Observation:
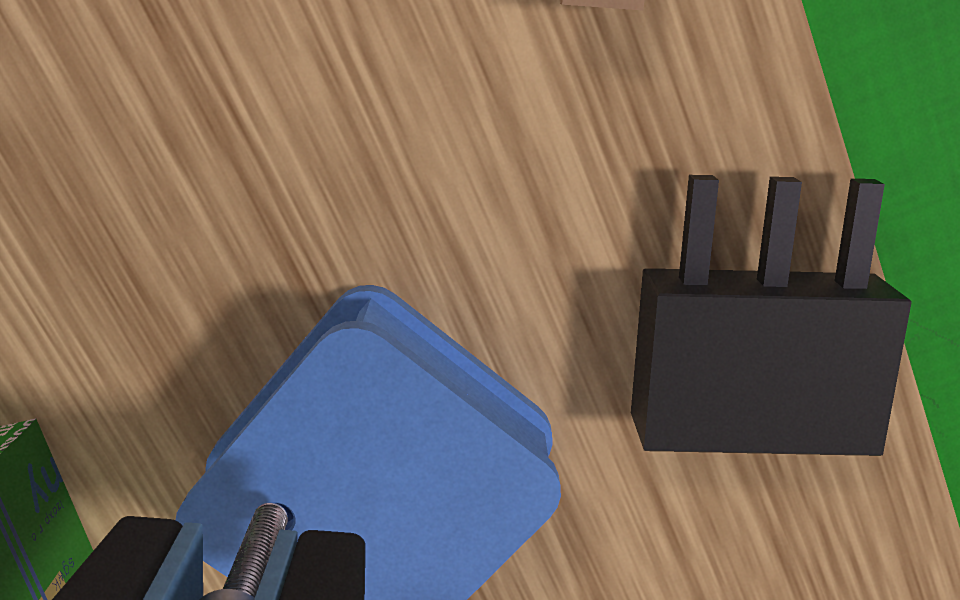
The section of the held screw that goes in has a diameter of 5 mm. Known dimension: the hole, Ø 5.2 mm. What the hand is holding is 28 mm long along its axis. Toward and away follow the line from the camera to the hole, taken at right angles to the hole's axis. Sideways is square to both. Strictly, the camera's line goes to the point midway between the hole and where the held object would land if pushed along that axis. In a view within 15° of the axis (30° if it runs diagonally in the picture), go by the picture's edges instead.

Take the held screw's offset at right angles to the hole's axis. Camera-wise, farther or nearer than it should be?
Nearer
